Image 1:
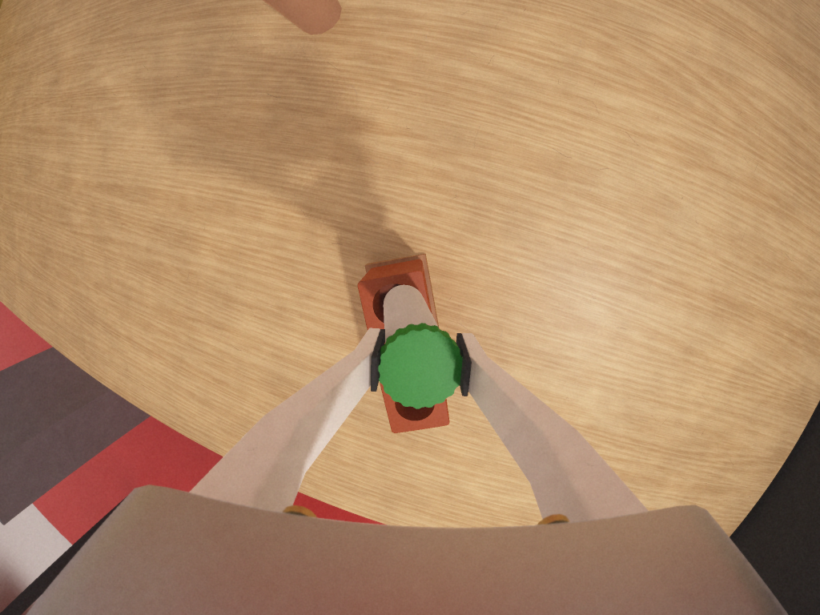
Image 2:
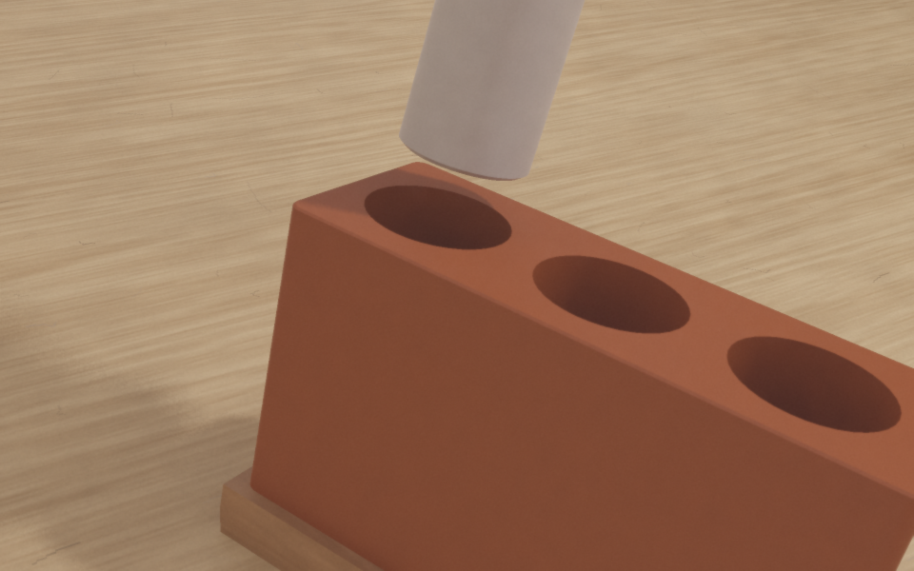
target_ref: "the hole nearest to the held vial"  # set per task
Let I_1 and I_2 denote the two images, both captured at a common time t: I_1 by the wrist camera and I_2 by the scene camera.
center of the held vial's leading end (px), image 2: (463, 157)
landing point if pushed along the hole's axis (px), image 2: (452, 205)
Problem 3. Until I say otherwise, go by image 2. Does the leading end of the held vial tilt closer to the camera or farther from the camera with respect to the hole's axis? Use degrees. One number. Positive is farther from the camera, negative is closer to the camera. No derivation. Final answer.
-4
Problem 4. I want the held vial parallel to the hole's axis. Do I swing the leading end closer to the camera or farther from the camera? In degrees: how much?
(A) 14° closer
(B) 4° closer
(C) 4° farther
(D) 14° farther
C
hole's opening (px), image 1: (394, 305)
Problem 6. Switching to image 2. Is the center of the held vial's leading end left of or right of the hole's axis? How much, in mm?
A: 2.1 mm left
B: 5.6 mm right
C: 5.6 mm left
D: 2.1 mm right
D
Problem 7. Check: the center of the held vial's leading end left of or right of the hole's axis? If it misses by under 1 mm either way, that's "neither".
right
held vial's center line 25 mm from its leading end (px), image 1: (406, 315)
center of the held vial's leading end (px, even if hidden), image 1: (403, 304)
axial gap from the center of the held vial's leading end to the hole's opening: 10.0 mm
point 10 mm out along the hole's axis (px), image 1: (393, 308)
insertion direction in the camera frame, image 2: [-0.21, 0.88, 0.43]
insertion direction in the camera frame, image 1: [0.02, -0.24, 0.97]
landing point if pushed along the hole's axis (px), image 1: (404, 301)
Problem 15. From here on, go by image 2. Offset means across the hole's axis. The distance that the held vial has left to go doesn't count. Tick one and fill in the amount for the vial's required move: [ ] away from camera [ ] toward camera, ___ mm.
Toward camera, 6.9 mm
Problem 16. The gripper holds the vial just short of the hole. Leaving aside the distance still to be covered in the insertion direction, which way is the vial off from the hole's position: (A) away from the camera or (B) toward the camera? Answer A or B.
A
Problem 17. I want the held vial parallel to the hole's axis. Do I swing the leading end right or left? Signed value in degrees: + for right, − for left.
4
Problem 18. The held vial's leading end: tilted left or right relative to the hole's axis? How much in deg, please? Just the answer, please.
4° left
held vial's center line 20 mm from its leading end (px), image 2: (493, 55)
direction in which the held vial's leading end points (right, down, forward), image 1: [-0.08, -0.24, 0.97]
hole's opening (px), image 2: (438, 215)
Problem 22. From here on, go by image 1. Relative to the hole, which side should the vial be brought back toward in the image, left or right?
Left
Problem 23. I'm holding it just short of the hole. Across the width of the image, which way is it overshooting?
To the right.
